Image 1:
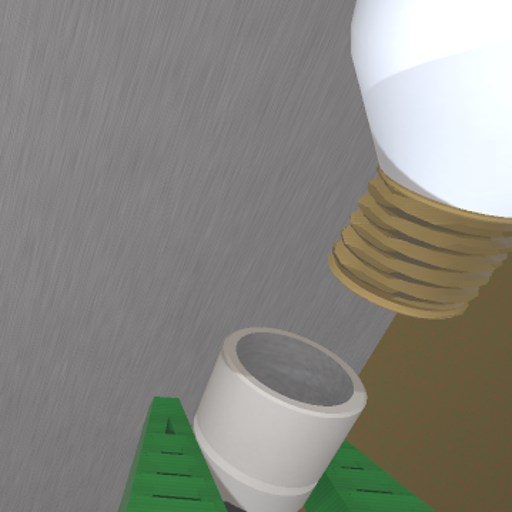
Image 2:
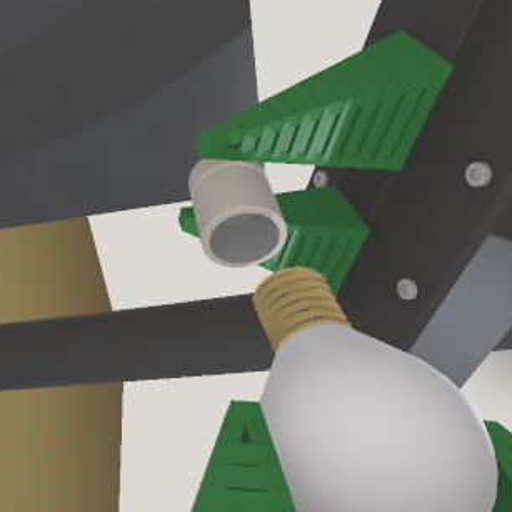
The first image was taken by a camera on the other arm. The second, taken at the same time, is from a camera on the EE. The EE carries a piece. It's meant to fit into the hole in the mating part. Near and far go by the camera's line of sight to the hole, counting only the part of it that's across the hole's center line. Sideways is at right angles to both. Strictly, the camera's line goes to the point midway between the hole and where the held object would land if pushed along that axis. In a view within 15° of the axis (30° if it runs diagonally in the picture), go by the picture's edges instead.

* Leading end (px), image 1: [390, 281]
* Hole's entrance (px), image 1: [292, 365]
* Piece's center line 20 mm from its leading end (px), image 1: [494, 129]
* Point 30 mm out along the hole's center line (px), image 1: [385, 177]
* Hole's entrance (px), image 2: [244, 239]
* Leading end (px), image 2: [287, 290]
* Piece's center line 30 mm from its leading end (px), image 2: [357, 435]
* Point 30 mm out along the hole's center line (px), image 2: [277, 349]
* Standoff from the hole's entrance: 18 mm
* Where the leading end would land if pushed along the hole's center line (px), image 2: [266, 229]
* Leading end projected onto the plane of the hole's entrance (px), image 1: [331, 387]
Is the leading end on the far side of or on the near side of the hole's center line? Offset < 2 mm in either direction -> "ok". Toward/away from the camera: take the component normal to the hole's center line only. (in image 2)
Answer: ok
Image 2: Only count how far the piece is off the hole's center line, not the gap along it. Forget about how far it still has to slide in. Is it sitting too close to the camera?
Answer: Yes
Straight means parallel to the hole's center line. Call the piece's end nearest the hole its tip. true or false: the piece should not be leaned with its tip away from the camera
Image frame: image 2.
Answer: false
